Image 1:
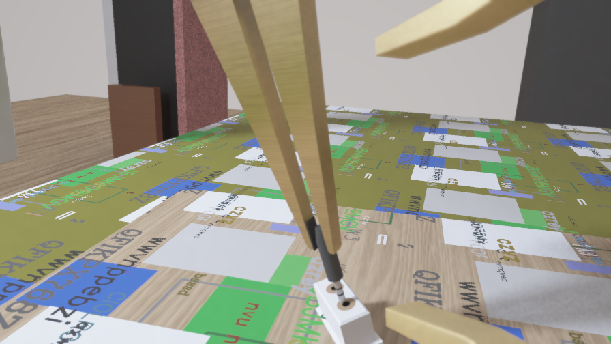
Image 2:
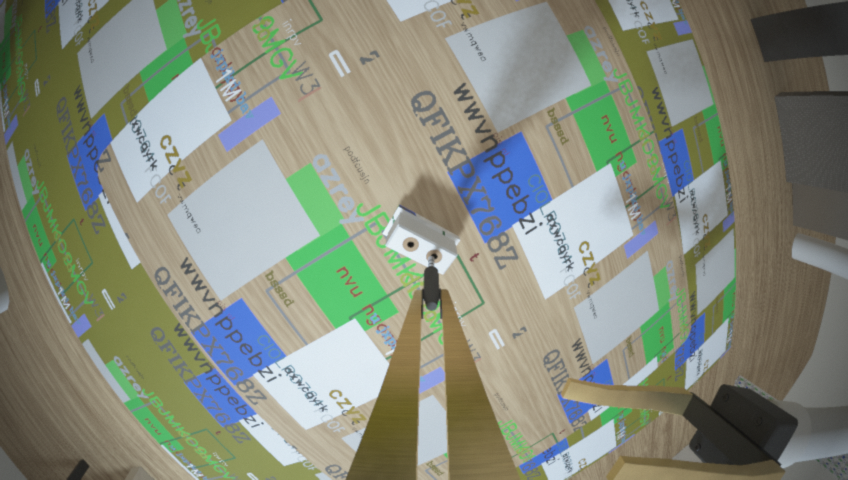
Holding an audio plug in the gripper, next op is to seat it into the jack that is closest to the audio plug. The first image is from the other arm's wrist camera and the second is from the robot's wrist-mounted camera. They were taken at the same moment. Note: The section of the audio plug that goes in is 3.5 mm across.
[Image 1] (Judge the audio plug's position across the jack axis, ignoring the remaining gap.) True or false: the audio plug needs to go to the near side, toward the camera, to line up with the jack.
True

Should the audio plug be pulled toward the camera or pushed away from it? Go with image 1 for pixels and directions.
pulled
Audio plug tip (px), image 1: (342, 300)
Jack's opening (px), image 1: (346, 304)
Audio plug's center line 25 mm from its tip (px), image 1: (329, 257)
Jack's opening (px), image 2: (434, 256)
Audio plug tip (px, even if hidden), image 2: (431, 258)
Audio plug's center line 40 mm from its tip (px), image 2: (431, 303)
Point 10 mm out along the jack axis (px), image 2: (434, 265)
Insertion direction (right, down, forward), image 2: [-0.01, -0.46, 0.89]
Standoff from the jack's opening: 1 mm
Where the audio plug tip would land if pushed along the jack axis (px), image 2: (431, 256)
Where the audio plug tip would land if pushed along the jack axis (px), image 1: (343, 303)
